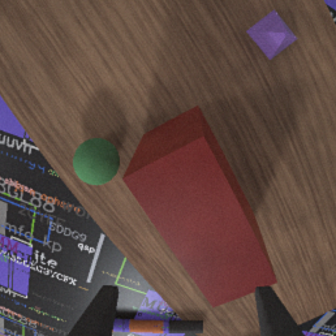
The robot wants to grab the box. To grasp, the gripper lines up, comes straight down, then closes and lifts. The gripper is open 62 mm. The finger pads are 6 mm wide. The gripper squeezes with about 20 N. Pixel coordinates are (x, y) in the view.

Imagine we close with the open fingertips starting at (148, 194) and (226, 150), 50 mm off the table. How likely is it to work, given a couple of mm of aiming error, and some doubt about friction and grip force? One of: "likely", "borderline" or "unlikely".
likely
